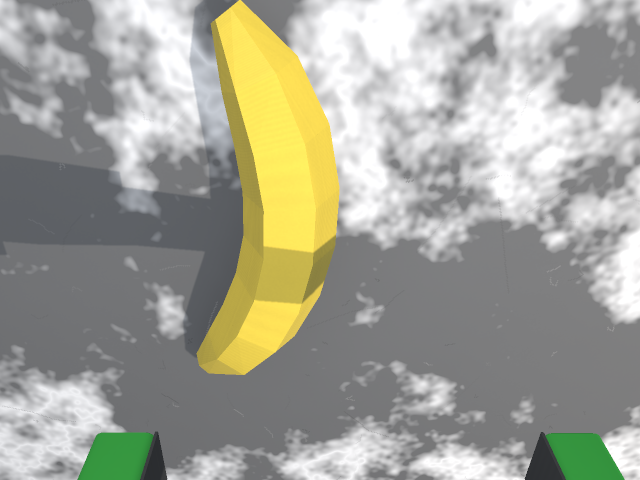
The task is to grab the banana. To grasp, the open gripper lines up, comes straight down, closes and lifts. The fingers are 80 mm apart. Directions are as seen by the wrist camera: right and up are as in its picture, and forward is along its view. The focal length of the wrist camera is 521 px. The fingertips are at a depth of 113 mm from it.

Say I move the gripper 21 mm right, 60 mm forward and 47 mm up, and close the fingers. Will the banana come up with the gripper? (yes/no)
no

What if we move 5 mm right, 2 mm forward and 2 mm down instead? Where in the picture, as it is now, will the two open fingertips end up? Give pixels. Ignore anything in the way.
(187, 461) and (548, 461)
